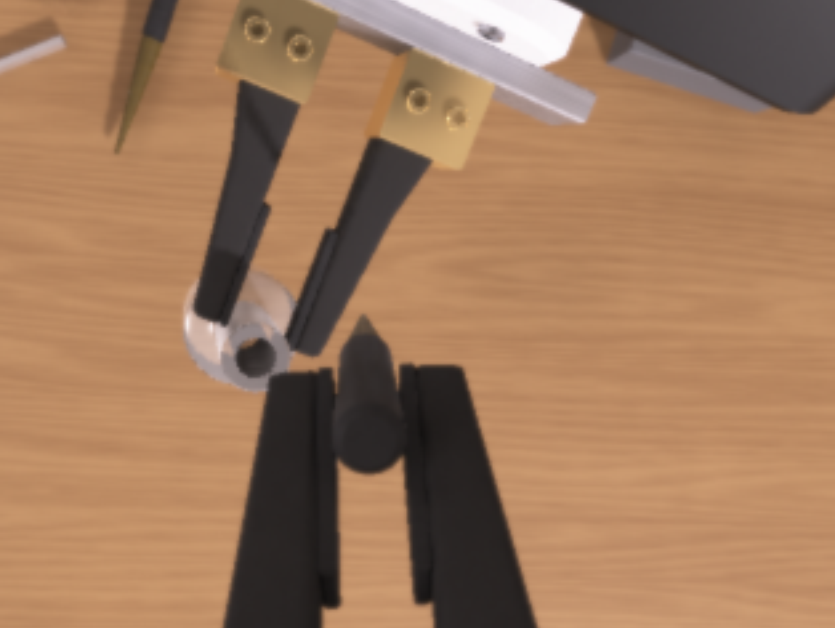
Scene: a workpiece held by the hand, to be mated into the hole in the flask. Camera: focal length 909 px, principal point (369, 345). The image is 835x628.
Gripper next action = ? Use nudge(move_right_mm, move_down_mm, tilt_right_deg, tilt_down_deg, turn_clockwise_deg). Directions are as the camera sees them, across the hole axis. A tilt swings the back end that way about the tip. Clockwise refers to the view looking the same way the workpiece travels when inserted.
nudge(-17.9, 8.1, 10, -1, 0)

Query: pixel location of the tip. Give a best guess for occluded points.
(363, 317)

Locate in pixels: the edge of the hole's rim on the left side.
(235, 358)

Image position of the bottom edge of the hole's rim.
(256, 378)

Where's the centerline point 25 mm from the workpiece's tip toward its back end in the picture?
(364, 344)

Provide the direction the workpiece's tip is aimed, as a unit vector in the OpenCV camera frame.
[-0.01, -0.18, 0.98]

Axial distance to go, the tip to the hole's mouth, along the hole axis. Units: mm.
Hard to tell from nearly end-on: about 3 to 20 mm. A look from the side would settle it.

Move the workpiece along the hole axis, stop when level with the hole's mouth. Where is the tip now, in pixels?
(353, 311)

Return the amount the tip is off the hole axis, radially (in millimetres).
19.7 mm
